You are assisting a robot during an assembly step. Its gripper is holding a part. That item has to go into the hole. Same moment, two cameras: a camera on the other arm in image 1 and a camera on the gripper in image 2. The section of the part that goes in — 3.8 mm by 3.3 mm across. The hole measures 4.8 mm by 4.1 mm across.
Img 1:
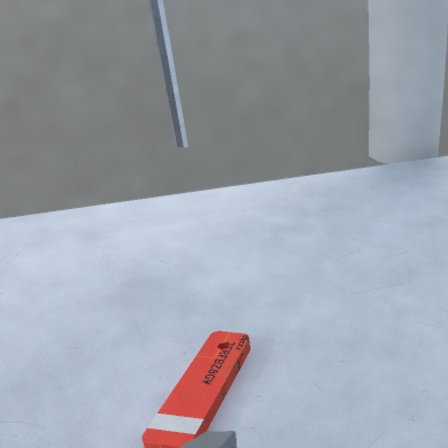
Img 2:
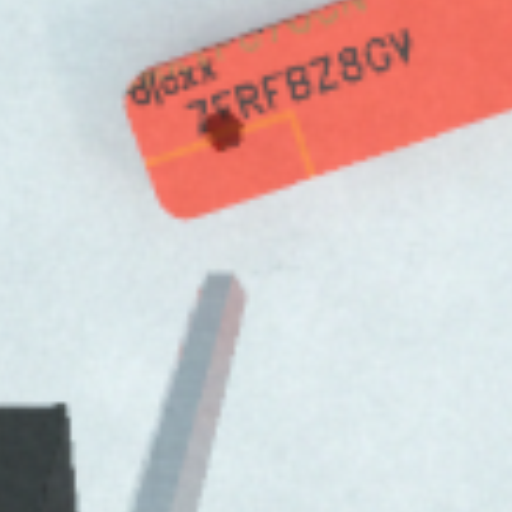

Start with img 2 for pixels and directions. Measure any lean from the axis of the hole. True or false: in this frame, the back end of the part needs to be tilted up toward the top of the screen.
True

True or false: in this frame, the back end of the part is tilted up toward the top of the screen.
False

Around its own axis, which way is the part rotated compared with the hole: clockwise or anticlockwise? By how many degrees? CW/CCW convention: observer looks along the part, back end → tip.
Can't tell exactly from this view: somewhere between 26° clockwise and 5° anticlockwise. I'd look again from closer, or from another side.
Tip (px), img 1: (182, 146)
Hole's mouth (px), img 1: (223, 345)
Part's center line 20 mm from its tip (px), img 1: (169, 77)
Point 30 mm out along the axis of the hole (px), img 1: (213, 279)
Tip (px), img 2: (221, 294)
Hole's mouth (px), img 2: (223, 130)
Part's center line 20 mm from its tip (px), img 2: (198, 377)
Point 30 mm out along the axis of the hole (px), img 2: (201, 177)
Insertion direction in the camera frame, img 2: [0.02, -0.37, 0.93]
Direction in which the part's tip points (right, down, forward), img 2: [0.02, -0.40, 0.92]
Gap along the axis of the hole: 79.9 mm
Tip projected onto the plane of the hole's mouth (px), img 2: (272, 131)
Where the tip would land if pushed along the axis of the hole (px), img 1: (213, 353)

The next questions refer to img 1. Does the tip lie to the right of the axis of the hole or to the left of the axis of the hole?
Left

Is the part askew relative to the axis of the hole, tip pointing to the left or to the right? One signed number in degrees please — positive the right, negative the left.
1
